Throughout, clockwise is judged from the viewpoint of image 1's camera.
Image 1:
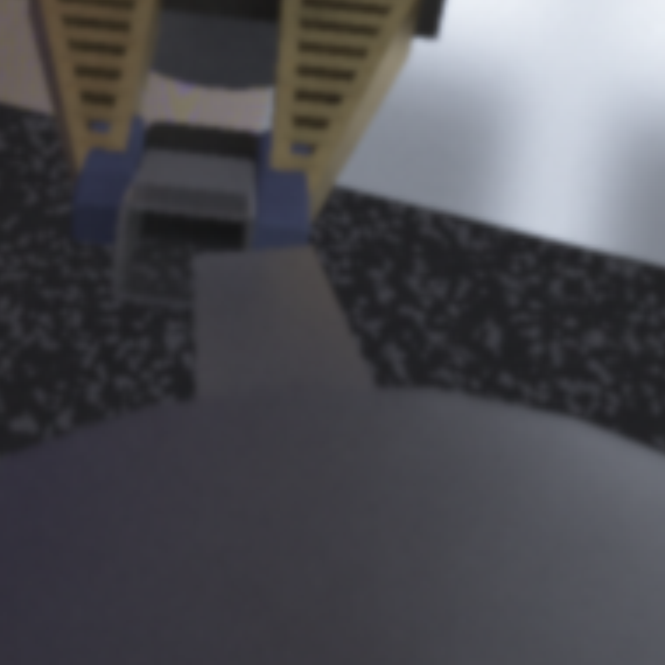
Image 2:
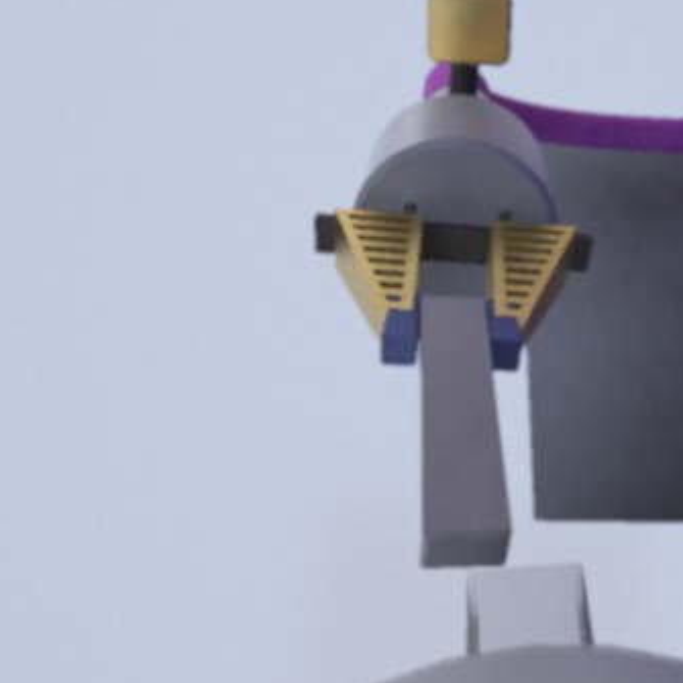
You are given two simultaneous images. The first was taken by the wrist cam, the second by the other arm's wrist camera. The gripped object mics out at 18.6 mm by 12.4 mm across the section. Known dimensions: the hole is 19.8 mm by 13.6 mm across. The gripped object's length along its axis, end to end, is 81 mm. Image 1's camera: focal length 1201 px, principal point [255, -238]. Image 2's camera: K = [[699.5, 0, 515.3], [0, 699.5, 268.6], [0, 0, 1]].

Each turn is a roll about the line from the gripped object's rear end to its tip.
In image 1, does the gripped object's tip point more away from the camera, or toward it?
away
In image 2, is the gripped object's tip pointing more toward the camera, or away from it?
toward
